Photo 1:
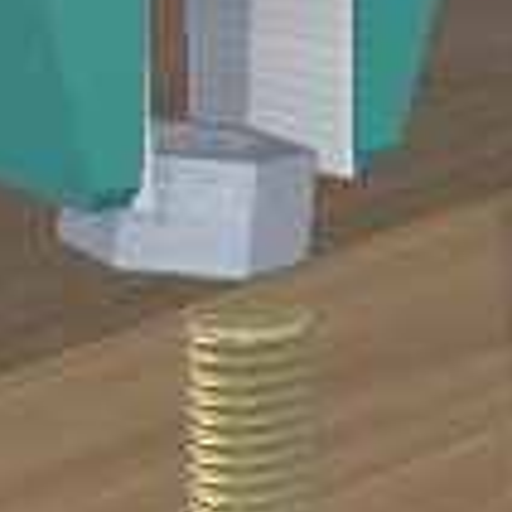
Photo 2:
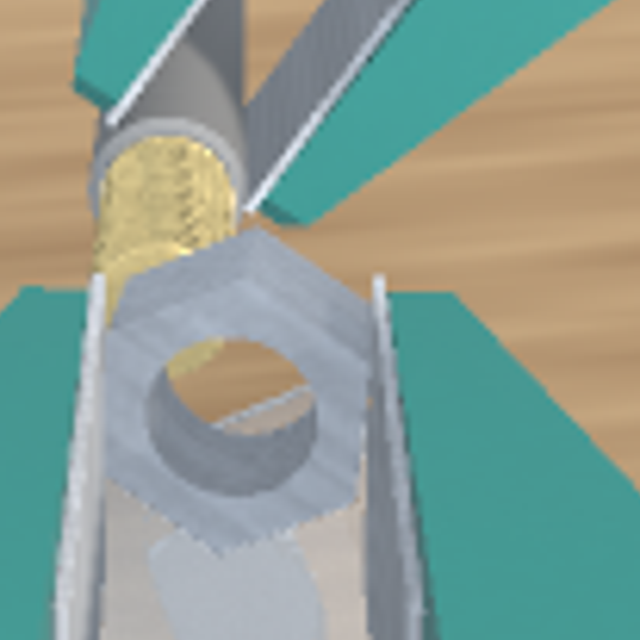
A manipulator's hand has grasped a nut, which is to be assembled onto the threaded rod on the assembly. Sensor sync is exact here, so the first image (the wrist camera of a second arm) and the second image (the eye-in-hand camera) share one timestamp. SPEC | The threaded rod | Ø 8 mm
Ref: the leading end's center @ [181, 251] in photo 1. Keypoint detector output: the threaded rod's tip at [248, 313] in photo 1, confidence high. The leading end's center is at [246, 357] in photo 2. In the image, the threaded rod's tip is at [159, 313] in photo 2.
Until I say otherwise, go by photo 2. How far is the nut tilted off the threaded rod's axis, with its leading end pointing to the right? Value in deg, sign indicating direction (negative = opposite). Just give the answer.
6

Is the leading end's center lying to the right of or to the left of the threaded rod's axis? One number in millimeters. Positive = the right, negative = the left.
5

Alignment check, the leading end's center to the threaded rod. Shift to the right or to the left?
Left
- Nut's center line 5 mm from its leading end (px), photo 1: [189, 168]
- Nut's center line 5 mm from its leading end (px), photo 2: [235, 401]
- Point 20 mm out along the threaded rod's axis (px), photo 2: [146, 502]
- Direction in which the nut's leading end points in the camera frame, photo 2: [0.10, -0.23, 0.97]
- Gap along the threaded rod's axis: 5 mm
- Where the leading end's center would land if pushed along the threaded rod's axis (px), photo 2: [245, 319]
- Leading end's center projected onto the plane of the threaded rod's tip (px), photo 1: [182, 325]
